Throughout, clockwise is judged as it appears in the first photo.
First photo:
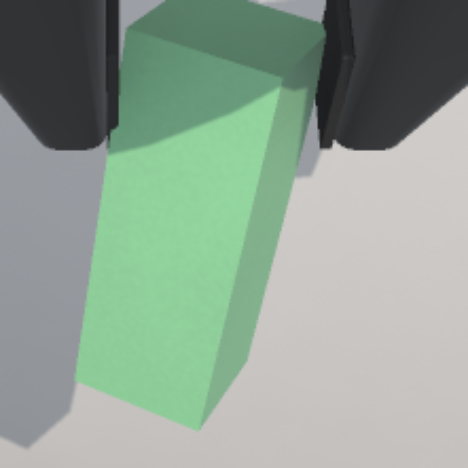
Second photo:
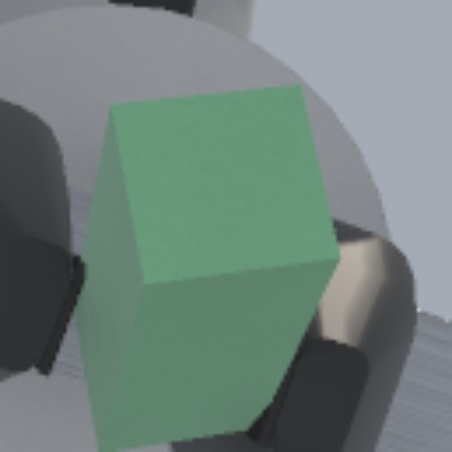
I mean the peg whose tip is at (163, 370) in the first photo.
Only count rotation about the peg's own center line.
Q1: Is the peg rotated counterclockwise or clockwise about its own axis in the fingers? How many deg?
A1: clockwise, 25.5 deg

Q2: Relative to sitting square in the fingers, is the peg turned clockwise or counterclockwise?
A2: clockwise
